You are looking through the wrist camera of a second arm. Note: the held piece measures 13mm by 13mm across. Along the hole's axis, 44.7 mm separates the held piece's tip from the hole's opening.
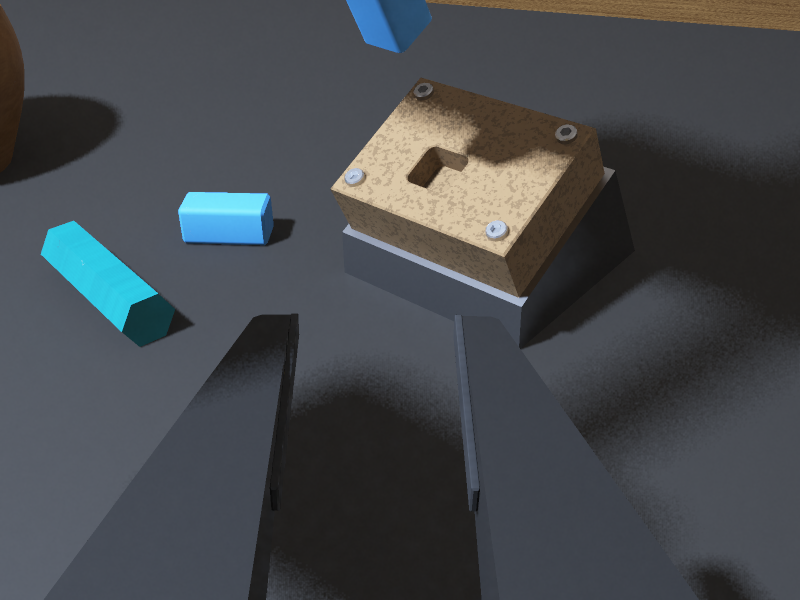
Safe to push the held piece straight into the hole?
Not yet. Turn the held piece 2.0° anticlockwise, as seen from its rear end. Move the held piece 4 mm to the left and 3 mm nearer to the camera. Then guide it straight in.
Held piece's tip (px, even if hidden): (399, 32)
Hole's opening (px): (437, 168)
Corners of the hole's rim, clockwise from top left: (431, 143), (471, 157), (443, 193), (403, 179)
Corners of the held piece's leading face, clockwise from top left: (395, 11), (430, 21), (403, 53), (368, 43)
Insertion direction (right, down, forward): [0.29, 0.55, 0.78]
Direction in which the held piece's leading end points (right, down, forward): [0.31, 0.54, 0.78]
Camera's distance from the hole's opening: 27.2 cm
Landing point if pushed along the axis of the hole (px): (446, 156)
